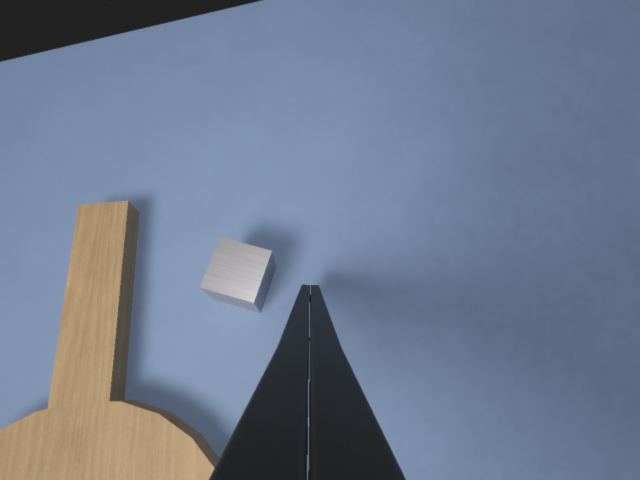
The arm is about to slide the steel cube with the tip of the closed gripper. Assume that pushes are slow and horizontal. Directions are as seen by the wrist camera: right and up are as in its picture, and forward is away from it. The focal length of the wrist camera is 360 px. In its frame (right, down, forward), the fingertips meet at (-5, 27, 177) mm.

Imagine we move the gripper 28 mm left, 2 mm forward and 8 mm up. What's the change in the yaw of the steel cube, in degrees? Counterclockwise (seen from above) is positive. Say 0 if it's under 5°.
0
